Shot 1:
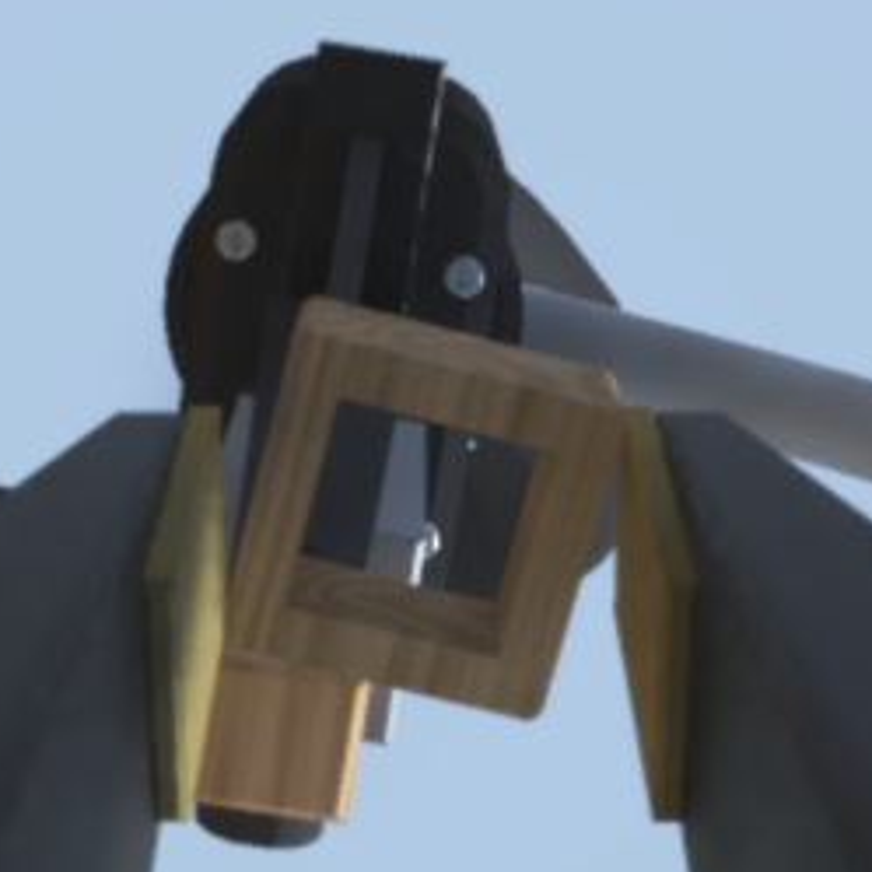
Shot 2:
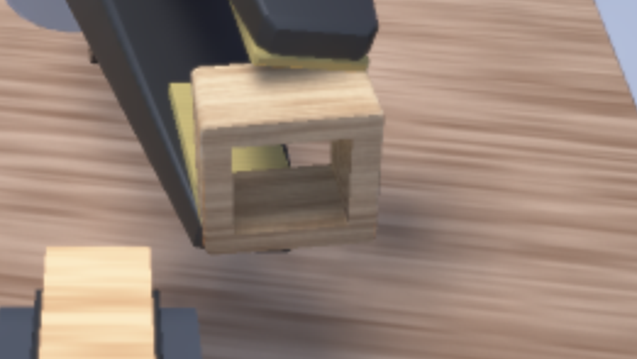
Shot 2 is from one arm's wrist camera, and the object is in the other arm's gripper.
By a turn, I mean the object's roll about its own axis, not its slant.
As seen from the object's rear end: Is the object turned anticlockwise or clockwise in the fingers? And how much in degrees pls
15° clockwise
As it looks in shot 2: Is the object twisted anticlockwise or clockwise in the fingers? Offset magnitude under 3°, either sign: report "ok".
Anticlockwise
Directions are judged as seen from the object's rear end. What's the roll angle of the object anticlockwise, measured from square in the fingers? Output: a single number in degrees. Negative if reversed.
-15
